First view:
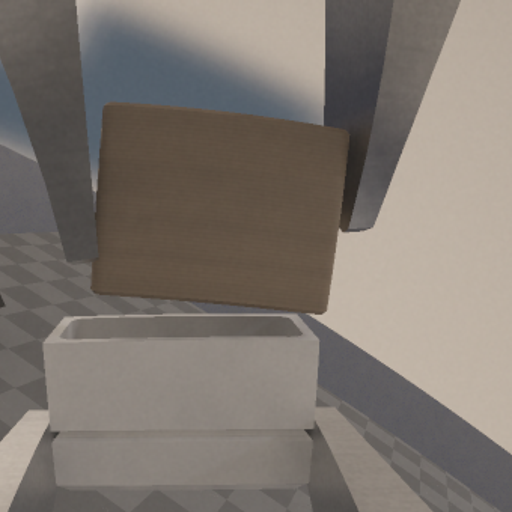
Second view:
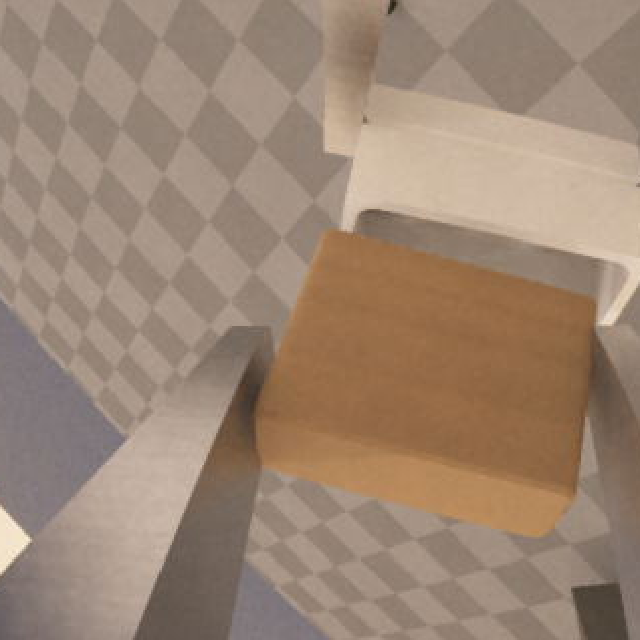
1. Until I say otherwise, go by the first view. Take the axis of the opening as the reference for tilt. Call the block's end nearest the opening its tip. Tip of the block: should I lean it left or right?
Right.
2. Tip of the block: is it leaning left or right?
Left.
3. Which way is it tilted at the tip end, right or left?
left
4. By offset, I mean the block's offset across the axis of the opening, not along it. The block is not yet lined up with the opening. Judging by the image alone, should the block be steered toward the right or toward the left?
Toward the left
